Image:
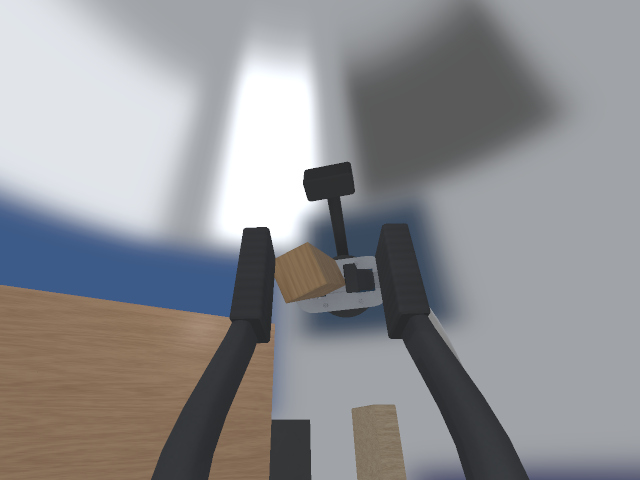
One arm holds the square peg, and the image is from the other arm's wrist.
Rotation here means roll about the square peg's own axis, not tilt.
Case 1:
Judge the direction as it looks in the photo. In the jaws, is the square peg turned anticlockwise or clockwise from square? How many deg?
anticlockwise, 19°
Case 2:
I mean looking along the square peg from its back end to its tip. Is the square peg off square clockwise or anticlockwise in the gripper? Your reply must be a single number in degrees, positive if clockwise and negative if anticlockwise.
19
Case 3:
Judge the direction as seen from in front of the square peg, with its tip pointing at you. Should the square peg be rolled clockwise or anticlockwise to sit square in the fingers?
clockwise
